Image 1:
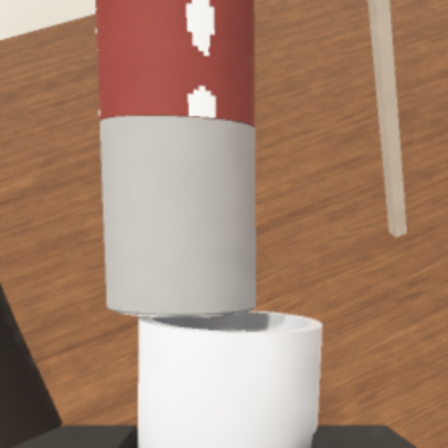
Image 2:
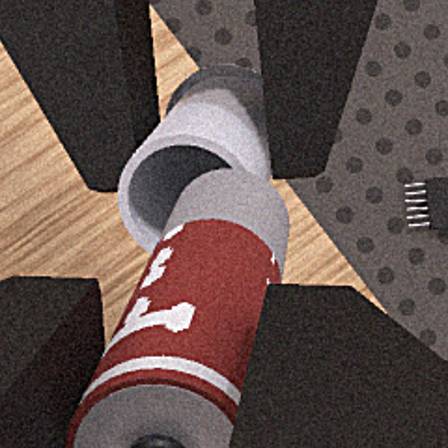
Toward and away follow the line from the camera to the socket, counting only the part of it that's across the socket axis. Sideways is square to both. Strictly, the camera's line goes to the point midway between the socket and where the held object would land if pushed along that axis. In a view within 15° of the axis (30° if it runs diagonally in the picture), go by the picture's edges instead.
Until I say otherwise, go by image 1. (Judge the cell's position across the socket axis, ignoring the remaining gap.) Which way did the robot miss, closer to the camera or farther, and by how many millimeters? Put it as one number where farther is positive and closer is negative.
+3.7 mm
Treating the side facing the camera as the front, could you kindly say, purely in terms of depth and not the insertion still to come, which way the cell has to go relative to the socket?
Toward the front
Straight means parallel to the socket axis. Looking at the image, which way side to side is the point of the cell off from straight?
Right
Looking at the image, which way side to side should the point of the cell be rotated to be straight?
Left
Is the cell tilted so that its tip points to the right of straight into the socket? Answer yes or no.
yes
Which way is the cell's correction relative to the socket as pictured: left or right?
Right
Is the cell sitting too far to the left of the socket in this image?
Yes
